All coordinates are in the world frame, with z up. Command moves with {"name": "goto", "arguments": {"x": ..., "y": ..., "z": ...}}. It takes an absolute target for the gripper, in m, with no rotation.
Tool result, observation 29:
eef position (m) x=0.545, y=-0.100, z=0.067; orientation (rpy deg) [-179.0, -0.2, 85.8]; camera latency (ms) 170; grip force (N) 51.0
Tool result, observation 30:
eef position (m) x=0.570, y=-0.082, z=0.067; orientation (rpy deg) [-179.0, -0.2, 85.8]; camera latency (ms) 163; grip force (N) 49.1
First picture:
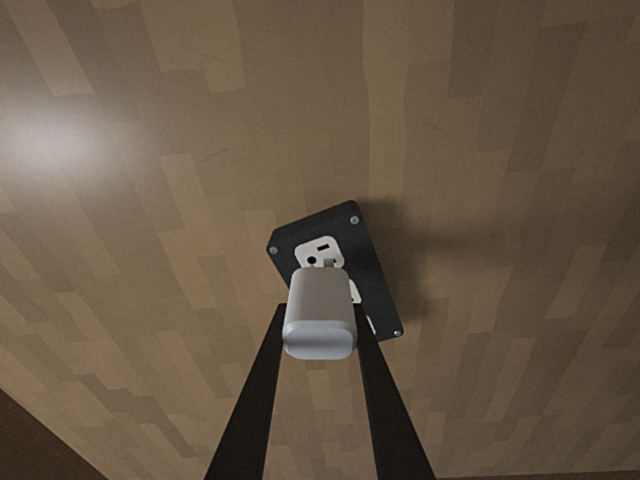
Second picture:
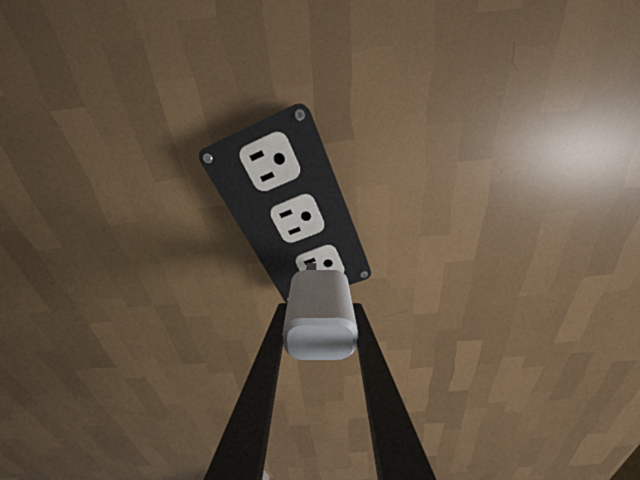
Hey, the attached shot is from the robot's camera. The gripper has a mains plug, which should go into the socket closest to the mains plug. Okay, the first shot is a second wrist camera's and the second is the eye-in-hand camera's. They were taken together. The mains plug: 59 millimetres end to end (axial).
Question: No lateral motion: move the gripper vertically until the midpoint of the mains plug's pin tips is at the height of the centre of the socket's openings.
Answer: {"name": "goto", "arguments": {"x": 0.570, "y": -0.082, "z": 0.057}}
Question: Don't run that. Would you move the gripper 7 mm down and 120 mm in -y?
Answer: {"name": "goto", "arguments": {"x": 0.570, "y": -0.202, "z": 0.060}}
